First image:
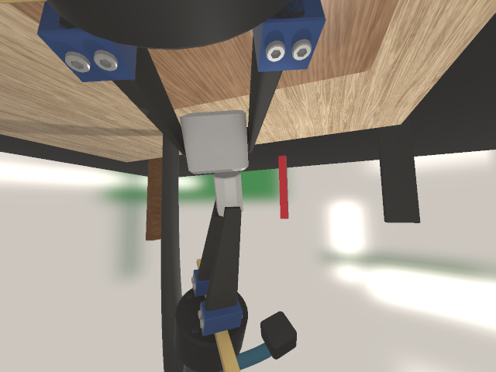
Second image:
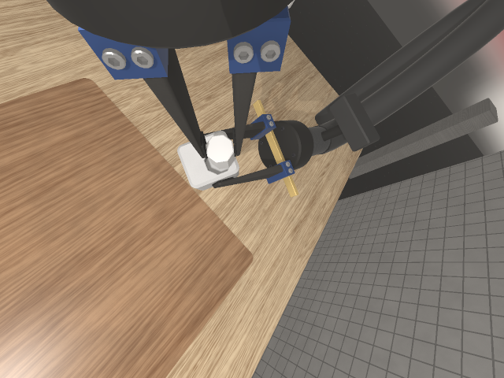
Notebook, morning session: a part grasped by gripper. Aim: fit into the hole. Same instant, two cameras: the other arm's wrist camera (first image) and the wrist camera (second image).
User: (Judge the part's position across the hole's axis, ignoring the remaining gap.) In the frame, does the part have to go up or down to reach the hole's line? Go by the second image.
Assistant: It has to go down in the frame.
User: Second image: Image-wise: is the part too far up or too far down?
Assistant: Too far up
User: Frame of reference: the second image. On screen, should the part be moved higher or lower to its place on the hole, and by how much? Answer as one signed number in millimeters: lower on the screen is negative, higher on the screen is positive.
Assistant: -1.8 mm
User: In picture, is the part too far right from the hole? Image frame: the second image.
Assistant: Yes
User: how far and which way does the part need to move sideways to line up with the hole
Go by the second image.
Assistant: 4.1 mm left
